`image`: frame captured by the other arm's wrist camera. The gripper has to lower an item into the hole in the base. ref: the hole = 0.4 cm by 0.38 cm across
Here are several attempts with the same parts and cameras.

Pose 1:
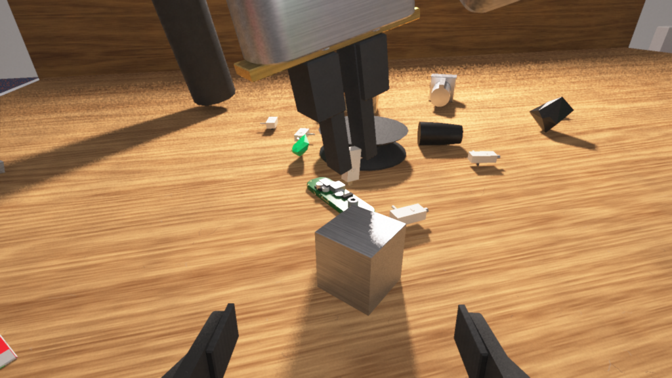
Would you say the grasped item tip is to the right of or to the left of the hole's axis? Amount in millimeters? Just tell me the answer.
2.6 mm left
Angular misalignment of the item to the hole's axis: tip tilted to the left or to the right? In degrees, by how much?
3° left
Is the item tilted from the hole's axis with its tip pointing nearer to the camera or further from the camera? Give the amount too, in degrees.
3° nearer
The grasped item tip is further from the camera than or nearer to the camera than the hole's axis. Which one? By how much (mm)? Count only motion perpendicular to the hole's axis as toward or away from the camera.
2.6 mm further
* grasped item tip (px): (349, 184)
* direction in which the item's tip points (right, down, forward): [-0.05, 0.90, 0.44]

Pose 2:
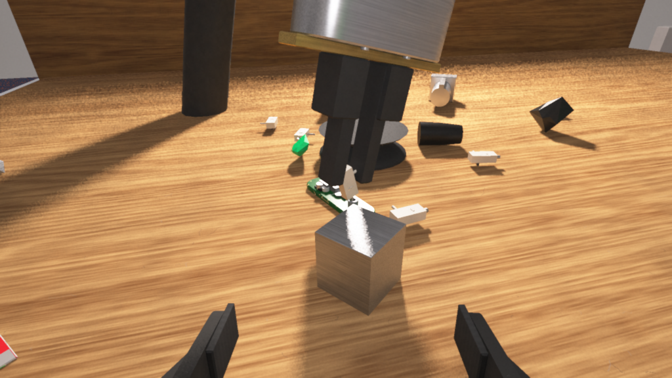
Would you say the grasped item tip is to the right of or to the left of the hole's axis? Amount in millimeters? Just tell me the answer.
1.1 mm left
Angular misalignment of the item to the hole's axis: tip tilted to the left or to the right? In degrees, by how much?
13° right
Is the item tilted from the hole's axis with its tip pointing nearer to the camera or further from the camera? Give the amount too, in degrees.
10° further
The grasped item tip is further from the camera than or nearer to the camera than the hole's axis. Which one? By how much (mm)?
1.5 mm nearer
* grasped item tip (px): (351, 199)
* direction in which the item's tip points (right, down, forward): [0.23, 0.76, 0.60]

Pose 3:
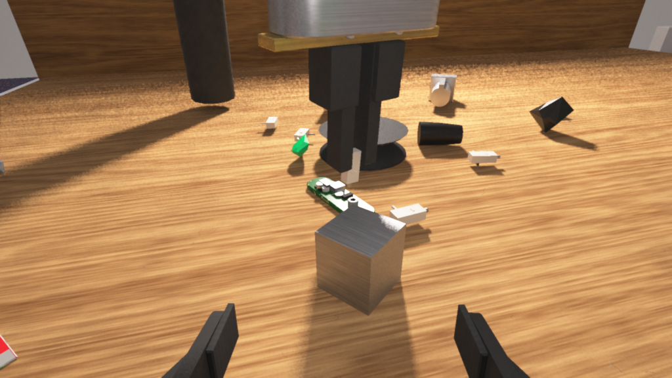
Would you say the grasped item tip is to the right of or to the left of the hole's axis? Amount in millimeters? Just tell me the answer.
3.0 mm left
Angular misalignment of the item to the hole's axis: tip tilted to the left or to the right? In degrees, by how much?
4° left
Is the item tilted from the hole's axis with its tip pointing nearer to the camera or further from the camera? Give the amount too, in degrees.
3° nearer
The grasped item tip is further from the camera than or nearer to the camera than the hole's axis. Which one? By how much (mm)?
0.1 mm further
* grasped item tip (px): (349, 186)
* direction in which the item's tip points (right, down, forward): [-0.06, 0.89, 0.44]

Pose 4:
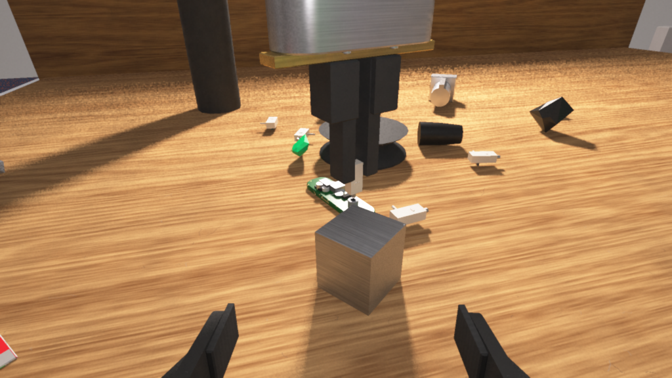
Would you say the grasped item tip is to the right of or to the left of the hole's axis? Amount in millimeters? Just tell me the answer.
0.4 mm right
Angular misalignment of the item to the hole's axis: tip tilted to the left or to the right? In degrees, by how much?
0°
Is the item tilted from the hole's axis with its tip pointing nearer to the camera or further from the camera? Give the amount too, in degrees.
0°
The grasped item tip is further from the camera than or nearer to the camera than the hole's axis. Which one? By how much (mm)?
1.7 mm further
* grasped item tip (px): (353, 196)
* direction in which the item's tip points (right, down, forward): [0.01, 0.88, 0.48]

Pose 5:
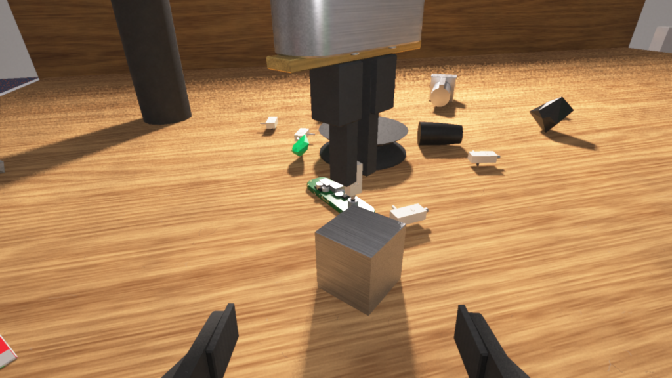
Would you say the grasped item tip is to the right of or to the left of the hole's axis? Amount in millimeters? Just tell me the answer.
0.1 mm left
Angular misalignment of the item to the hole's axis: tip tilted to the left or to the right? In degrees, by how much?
0°
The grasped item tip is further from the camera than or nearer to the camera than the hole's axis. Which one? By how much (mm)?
0.1 mm further
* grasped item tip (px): (352, 198)
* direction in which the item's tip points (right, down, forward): [0.01, 0.88, 0.48]

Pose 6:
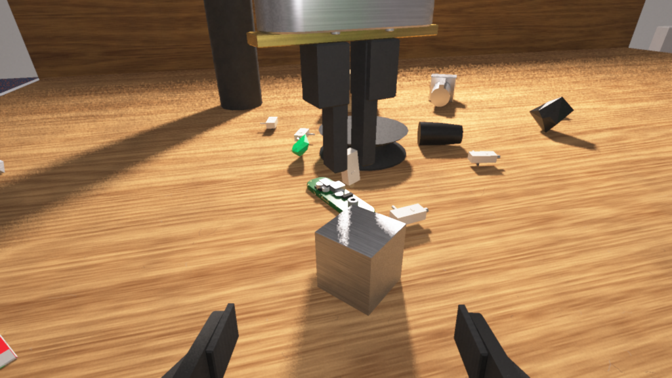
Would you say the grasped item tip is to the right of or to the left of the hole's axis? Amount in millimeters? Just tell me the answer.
0.9 mm left
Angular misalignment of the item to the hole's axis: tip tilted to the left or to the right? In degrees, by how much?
6° right
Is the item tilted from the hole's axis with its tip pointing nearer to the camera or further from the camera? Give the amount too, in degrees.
3° further
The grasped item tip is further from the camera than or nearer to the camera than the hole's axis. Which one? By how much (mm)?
0.7 mm nearer
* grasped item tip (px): (351, 186)
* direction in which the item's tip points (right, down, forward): [0.12, 0.85, 0.52]

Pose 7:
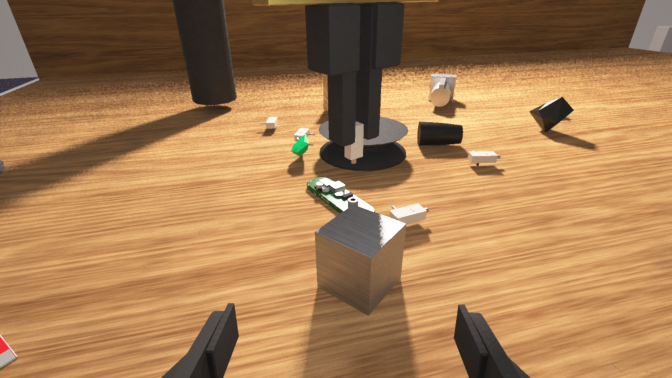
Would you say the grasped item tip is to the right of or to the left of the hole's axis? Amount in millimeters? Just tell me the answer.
0.0 mm
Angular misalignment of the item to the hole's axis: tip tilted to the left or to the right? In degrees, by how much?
0°
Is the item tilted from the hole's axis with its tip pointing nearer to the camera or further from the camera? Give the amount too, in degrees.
0°
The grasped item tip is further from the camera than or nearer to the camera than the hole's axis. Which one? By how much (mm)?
0.0 mm
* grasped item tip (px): (353, 162)
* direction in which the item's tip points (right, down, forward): [0.01, 0.88, 0.48]

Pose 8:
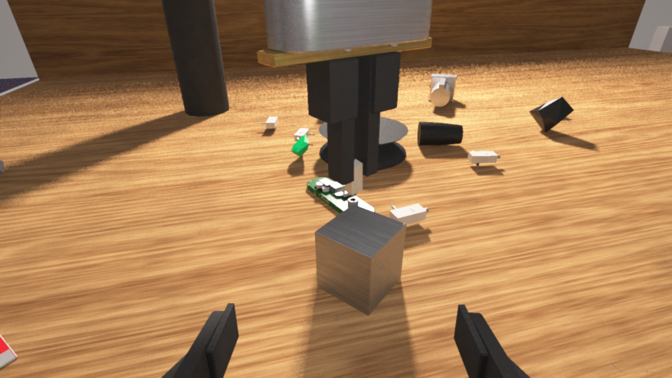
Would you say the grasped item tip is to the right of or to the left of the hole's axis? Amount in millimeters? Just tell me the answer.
0.7 mm right
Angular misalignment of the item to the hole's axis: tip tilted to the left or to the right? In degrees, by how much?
2° right
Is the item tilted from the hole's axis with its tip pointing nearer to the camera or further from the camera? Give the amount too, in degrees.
10° further
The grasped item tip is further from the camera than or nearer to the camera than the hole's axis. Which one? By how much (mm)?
1.1 mm further
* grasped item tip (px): (354, 195)
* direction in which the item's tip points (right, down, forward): [0.05, 0.78, 0.62]
